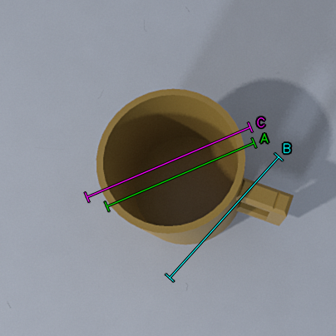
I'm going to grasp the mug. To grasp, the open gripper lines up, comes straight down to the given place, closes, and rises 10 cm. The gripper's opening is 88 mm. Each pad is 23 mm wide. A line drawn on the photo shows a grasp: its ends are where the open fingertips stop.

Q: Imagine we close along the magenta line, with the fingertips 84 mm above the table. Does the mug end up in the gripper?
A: No.
